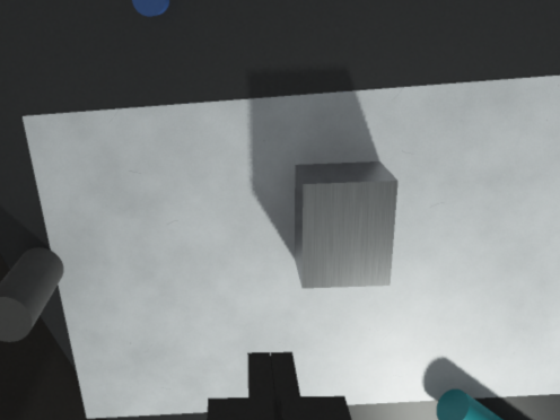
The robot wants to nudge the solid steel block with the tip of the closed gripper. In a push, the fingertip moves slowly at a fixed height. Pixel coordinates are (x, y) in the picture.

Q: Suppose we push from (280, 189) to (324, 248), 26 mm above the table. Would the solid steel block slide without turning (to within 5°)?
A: No.

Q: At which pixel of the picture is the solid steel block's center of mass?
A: (341, 223)

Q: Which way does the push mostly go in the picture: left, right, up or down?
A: down
